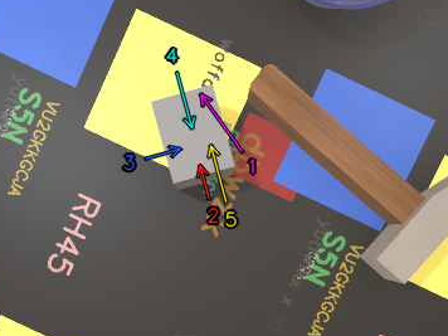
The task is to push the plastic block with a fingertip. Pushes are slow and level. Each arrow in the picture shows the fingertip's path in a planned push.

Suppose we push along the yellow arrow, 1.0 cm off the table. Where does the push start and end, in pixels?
From (226, 202) to (211, 146)

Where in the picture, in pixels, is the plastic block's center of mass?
(194, 140)

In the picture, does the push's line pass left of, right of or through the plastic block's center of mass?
Right of it

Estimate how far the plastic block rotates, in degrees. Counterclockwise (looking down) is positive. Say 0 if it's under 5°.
19
